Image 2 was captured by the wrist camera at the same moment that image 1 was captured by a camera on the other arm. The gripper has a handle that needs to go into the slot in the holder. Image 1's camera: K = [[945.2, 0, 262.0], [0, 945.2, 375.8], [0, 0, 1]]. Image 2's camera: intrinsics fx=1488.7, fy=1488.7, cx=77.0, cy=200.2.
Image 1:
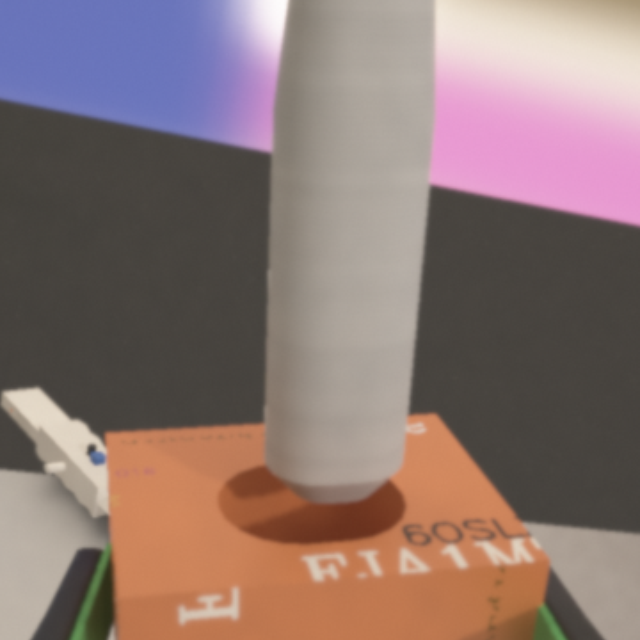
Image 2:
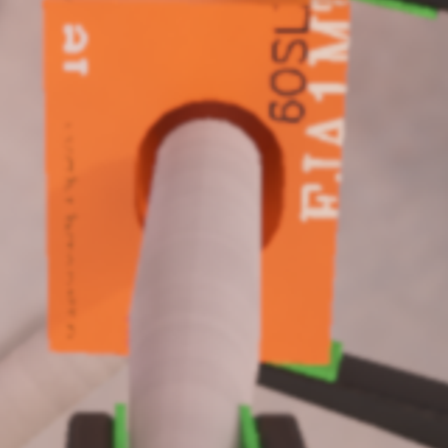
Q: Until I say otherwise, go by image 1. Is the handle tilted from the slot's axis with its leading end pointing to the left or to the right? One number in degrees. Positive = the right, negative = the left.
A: 0
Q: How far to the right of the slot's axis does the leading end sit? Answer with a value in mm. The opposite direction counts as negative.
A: 2
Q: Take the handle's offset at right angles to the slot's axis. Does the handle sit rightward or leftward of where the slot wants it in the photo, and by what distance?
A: Rightward, 2 mm
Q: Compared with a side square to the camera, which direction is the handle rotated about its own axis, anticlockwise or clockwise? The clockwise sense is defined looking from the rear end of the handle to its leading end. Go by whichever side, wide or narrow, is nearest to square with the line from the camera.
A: anticlockwise
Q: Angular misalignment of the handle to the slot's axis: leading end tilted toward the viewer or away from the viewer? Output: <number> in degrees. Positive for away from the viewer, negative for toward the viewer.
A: 0
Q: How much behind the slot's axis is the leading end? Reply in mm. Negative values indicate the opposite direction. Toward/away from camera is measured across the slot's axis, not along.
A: 1
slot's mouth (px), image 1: (311, 499)
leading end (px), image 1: (331, 486)
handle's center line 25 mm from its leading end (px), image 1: (343, 293)
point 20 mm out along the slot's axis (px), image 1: (320, 348)
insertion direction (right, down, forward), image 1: [-0.03, 0.91, 0.41]
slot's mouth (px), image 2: (209, 187)
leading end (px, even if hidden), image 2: (208, 173)
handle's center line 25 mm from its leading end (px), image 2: (201, 254)
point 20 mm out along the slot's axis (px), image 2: (203, 249)
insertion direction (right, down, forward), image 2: [0.11, -0.36, 0.92]
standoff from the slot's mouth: 2 mm
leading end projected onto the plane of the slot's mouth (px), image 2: (208, 169)
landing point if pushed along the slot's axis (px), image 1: (330, 497)
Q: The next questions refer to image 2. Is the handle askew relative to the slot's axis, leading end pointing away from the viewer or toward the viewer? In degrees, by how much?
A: 0°
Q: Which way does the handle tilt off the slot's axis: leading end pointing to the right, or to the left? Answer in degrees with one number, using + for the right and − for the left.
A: 0
